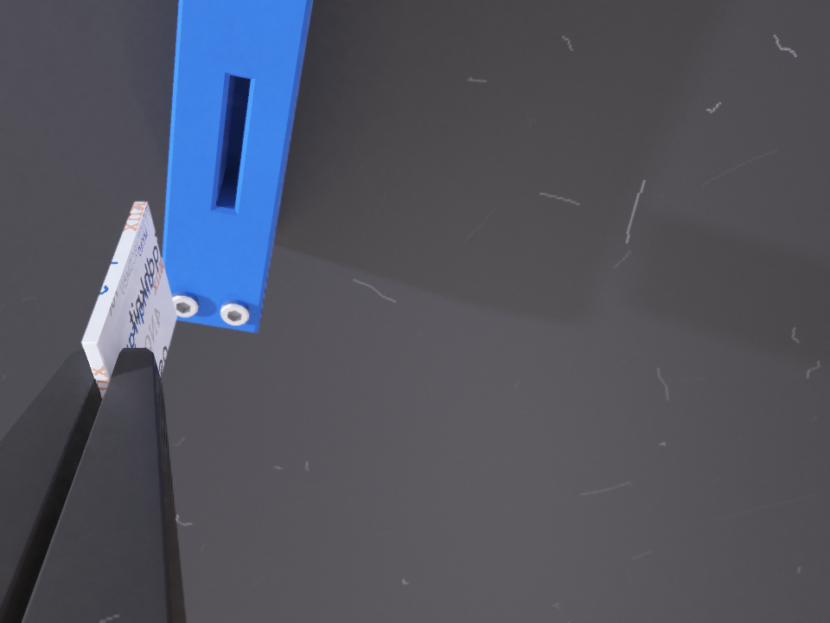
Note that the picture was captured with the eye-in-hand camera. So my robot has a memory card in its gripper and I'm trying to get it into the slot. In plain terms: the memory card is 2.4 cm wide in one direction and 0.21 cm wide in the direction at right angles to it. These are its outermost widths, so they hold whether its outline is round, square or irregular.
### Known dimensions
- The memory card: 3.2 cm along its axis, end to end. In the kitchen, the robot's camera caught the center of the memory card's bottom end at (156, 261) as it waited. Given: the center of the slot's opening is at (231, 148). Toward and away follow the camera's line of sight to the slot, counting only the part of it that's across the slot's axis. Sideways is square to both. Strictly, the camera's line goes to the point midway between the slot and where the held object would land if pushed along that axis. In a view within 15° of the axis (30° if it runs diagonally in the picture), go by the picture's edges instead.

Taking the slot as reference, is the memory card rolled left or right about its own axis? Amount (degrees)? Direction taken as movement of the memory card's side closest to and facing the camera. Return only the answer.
Left, 14.3 deg
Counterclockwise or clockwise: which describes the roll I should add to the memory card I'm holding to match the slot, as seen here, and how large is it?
Clockwise, 14.3°.
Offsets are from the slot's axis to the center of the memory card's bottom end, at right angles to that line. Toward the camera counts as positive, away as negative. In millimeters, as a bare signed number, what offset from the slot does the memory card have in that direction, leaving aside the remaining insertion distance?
-19.0
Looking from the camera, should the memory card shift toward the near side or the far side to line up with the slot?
Near side
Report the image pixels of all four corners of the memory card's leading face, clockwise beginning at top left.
(134, 201), (147, 201), (177, 315), (165, 315)
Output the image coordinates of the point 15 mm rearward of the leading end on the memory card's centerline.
(137, 323)
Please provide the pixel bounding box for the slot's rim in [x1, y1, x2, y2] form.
[215, 77, 250, 211]
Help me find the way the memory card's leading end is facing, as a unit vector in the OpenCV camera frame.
[0.00, -0.66, 0.75]
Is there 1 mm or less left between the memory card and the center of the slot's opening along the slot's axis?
No
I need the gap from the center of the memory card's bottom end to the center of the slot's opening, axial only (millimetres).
10.1 mm
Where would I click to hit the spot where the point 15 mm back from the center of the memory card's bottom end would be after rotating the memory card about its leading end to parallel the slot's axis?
(137, 323)
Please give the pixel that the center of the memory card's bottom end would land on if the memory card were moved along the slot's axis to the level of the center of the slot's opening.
(168, 224)
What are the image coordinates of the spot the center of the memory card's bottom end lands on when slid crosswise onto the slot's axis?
(222, 183)
